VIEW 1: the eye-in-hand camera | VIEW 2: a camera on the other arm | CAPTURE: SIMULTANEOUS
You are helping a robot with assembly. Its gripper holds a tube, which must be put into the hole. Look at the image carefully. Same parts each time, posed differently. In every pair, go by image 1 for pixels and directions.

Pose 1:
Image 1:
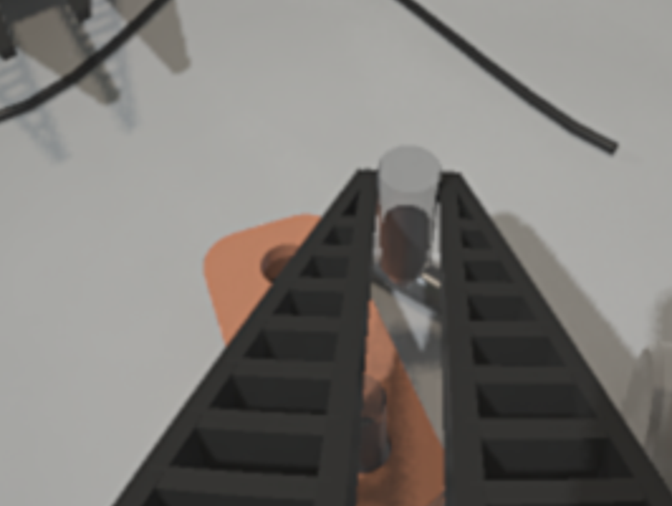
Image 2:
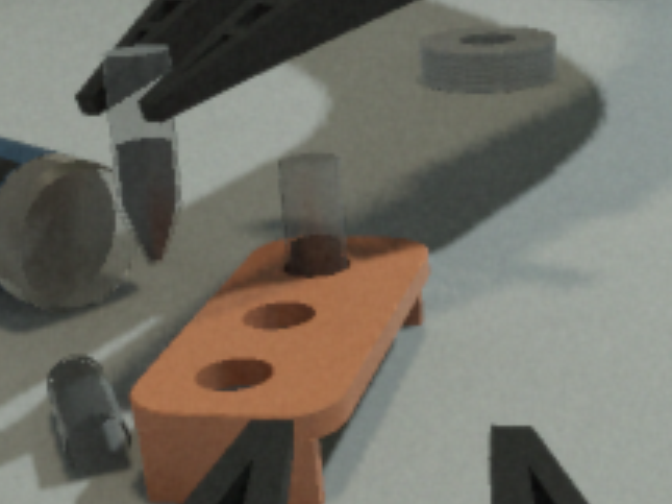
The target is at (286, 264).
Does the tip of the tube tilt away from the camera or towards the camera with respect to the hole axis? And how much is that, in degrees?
away, 3°
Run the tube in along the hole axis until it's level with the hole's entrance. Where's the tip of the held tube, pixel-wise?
(402, 311)

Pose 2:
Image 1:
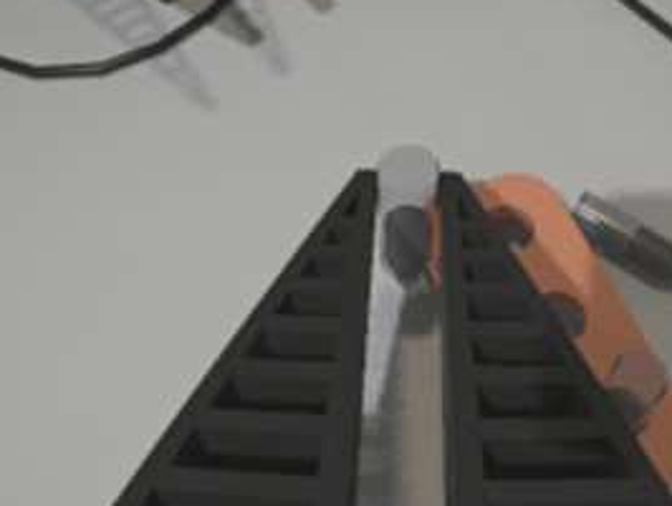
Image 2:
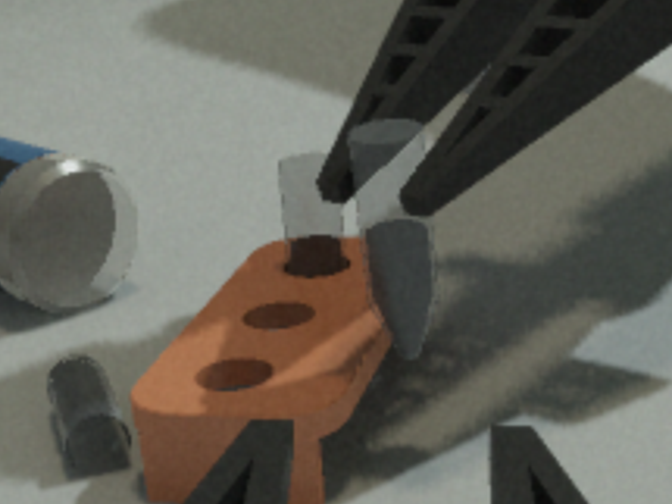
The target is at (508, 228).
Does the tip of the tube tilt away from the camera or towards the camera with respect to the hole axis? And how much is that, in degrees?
towards, 4°
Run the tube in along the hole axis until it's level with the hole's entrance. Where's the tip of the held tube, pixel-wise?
(406, 288)

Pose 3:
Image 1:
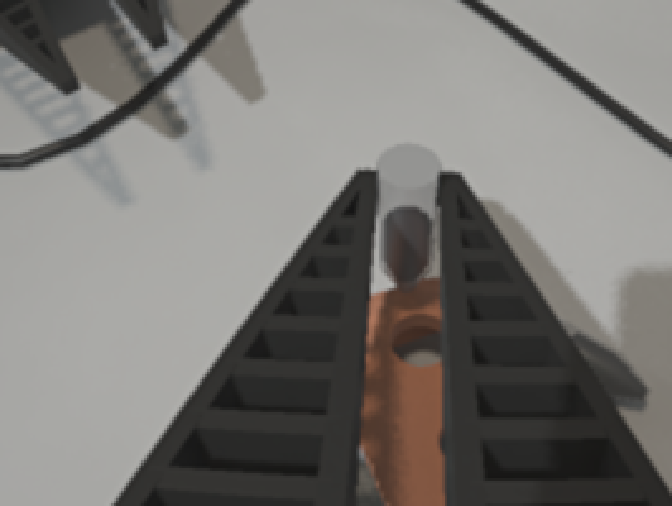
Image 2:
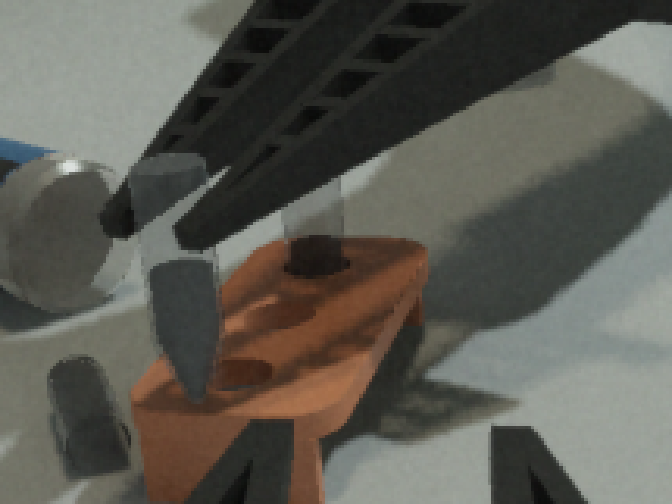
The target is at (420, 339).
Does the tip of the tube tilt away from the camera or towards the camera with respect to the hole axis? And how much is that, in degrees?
0°
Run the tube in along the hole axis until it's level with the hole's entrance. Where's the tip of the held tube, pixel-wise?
(405, 291)

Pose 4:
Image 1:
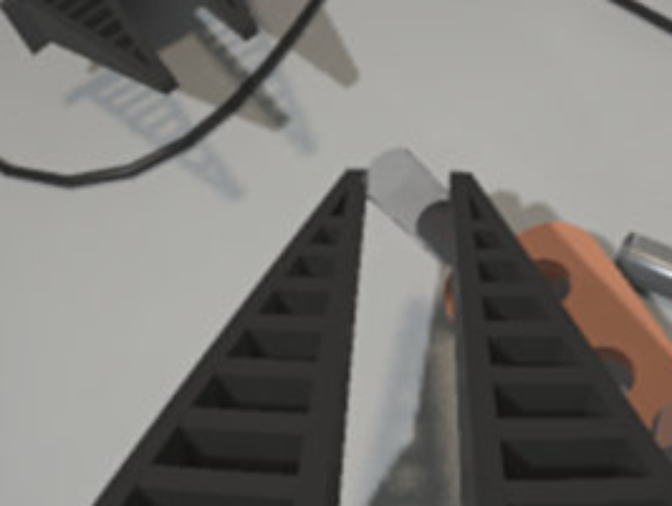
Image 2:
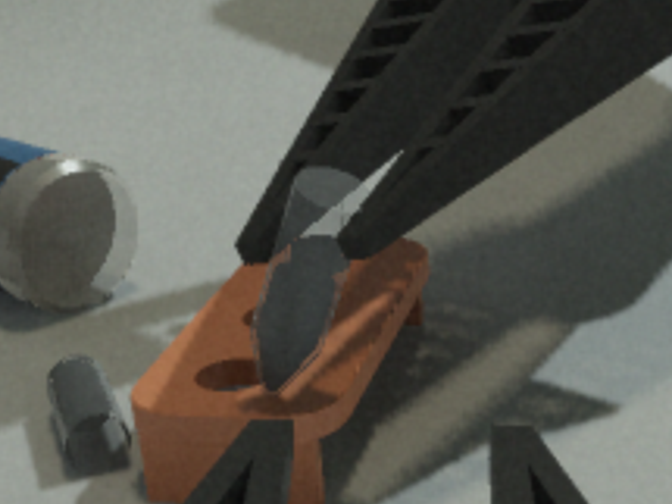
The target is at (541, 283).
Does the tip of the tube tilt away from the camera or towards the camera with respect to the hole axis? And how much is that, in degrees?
0°
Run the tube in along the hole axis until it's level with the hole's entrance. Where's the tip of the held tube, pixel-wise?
(491, 275)

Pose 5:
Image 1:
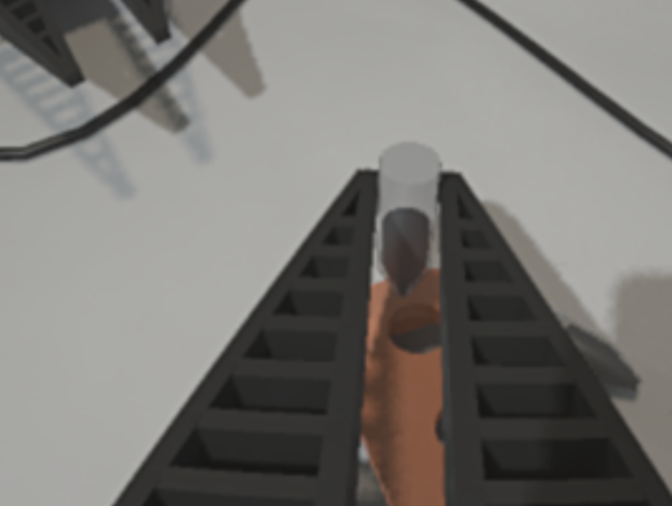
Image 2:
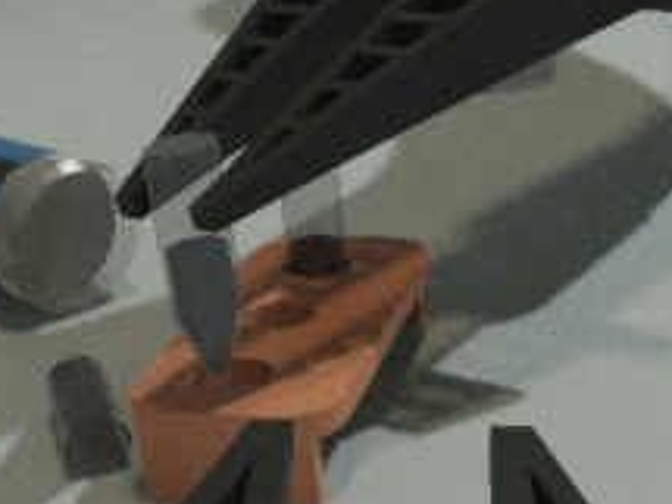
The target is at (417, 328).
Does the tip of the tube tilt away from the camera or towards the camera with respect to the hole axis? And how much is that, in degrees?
towards, 3°
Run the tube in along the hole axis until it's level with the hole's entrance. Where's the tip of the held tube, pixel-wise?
(401, 301)
